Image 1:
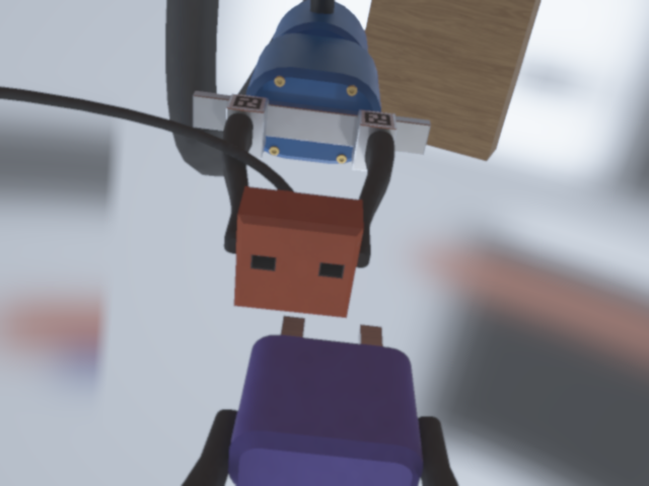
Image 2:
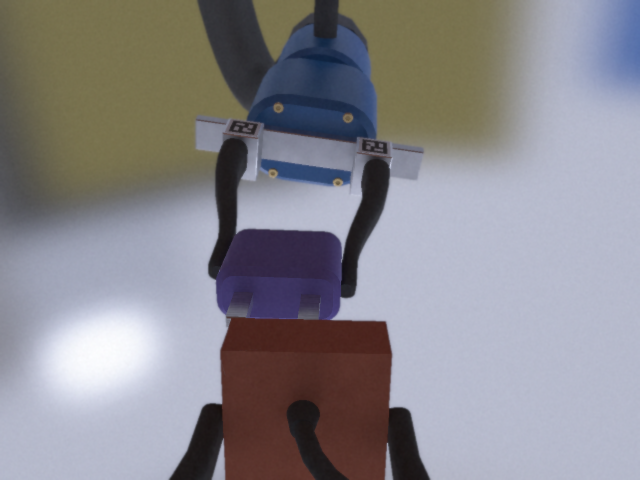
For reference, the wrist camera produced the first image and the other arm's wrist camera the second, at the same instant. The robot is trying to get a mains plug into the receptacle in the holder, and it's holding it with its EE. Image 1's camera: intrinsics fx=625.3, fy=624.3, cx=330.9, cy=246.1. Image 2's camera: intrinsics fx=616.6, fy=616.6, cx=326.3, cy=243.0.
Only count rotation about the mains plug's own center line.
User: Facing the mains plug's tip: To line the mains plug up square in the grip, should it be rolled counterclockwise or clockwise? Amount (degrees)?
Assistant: 6° clockwise

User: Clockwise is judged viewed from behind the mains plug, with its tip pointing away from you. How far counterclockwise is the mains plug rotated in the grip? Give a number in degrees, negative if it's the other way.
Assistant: -6

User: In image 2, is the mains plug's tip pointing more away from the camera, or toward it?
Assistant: Toward
